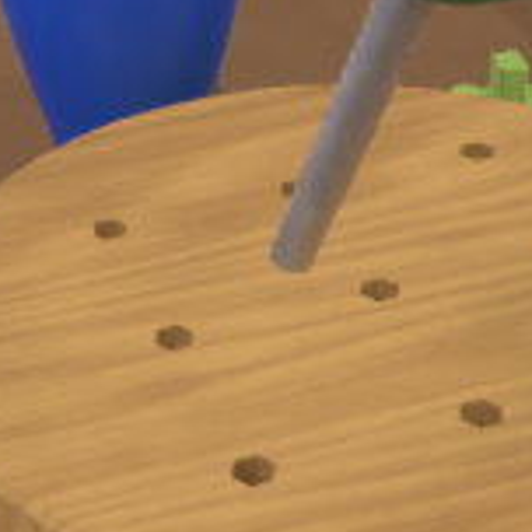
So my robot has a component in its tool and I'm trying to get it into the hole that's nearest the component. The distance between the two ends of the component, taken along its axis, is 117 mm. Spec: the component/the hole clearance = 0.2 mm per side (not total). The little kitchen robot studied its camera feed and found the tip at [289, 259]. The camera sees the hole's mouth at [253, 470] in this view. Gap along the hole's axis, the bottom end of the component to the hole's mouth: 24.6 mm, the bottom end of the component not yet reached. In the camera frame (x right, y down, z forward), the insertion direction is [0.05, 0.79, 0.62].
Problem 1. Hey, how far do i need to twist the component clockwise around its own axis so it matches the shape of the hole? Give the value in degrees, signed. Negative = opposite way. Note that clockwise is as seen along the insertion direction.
0

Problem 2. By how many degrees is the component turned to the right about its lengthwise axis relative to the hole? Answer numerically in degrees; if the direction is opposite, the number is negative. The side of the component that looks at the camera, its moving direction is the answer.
0

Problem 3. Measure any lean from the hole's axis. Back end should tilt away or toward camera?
away

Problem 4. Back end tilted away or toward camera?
toward

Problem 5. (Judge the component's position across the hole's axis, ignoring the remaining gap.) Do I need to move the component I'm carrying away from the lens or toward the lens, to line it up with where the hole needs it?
I need to move it toward the lens.

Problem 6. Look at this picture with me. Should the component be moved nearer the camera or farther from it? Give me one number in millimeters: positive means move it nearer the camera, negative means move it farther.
+6 mm
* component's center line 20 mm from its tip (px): [352, 118]
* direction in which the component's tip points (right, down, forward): [-0.22, 0.62, 0.75]
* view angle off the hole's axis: 49 degrees
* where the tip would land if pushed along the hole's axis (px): [286, 436]
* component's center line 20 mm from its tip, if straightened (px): [292, 90]
